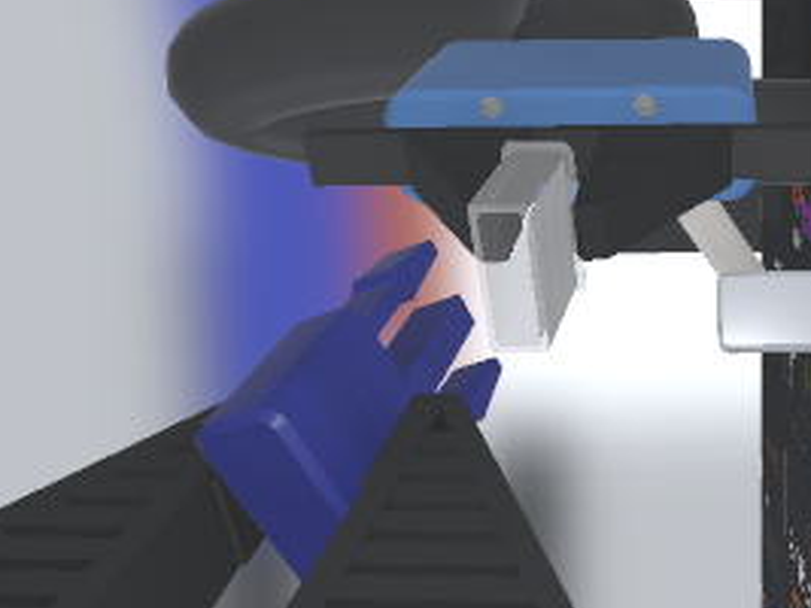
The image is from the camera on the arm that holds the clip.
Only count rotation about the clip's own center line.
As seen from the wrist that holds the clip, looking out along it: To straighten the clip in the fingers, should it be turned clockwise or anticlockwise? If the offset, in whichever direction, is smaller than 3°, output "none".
Clockwise
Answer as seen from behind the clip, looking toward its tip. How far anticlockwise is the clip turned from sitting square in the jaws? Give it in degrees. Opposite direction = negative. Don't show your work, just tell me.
19
